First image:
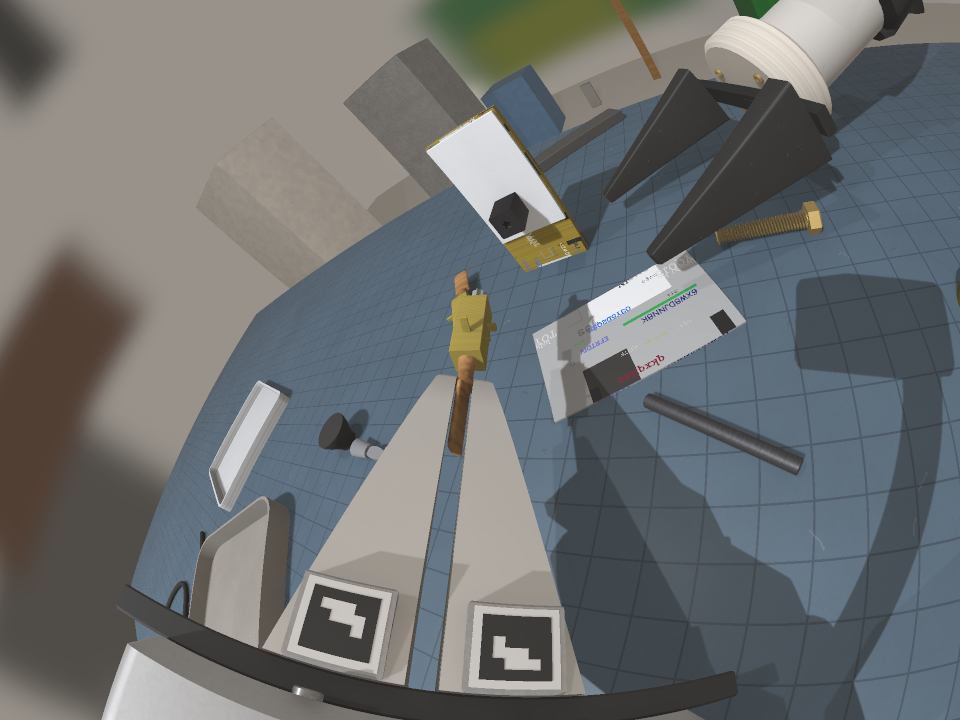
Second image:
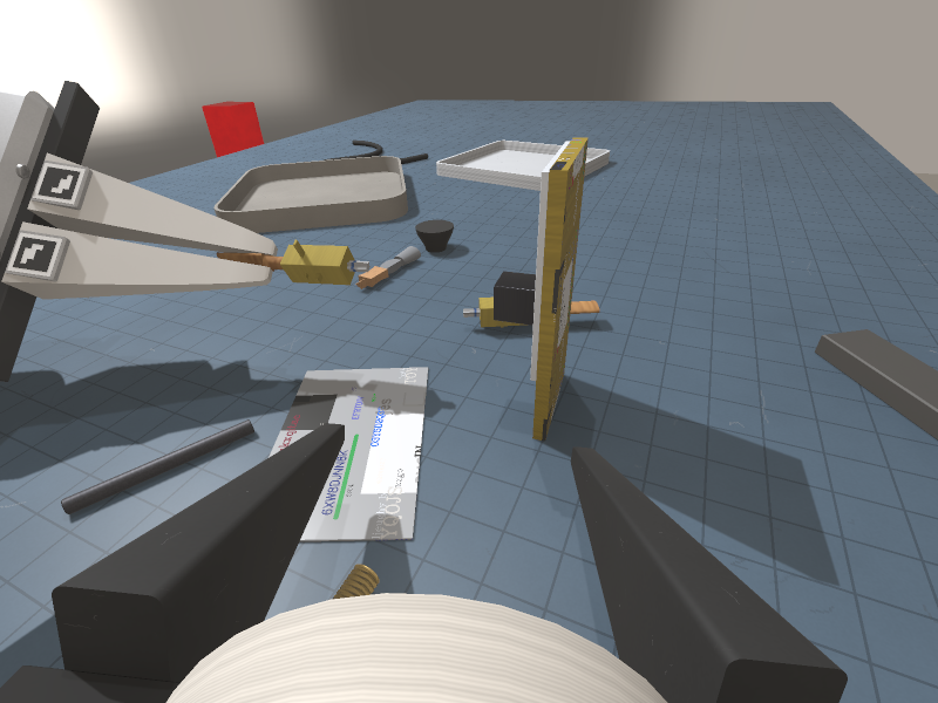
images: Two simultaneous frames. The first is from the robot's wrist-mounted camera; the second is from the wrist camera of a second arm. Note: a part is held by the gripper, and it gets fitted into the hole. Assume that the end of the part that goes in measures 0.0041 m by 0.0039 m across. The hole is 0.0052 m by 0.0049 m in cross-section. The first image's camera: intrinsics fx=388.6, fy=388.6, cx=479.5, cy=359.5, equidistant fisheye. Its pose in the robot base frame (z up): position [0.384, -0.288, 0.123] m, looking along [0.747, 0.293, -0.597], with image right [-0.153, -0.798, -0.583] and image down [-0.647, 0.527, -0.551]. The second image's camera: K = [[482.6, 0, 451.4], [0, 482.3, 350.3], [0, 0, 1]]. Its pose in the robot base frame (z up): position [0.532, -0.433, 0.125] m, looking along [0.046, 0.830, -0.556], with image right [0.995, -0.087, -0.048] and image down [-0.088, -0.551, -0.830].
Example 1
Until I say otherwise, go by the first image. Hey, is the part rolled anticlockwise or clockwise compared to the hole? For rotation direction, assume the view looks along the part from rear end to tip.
clockwise
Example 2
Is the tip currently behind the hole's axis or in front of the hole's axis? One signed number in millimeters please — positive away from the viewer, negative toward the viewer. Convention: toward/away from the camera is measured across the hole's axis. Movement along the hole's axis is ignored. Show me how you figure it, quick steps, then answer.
The first image: tip at [478, 291], hole at [506, 224]
The second image: tip at [368, 266], hole at [498, 295]
Let g be the gap along the axis, d the offset away from the first image's camera, and s the offset to the right in the first image
s ≈ -4.2 mm
In the first image it looks 27.5 mm out along the axis: 0.59 g + 0.81 d + 0.01 s = 27.5
In the second image it looks 51.1 mm out along the axis: 0.97 g - 0.22 d + 0.06 s = 51.1
Solving: g = 52.1 mm, d = -3.9 mm
Final answer: -3.9
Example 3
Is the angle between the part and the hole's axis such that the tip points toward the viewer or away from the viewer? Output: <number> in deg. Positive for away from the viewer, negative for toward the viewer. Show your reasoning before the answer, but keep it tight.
If it were straight, the part would be seen about 47° from end-on
It's seen about 44° from end-on
Its rear end leans 47 - 44 = 3° toward the viewer, so its tip points away from the viewer
Final answer: 3
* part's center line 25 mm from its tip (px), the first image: [470, 341]
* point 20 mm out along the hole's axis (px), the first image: [500, 249]
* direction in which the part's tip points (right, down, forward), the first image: [0.10, -0.80, 0.60]
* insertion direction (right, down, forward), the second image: [0.94, 0.15, -0.31]
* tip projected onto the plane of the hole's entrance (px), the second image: [499, 281]
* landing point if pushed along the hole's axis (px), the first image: [500, 216]
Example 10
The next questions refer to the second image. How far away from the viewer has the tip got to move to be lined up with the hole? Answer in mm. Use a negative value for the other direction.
2.4
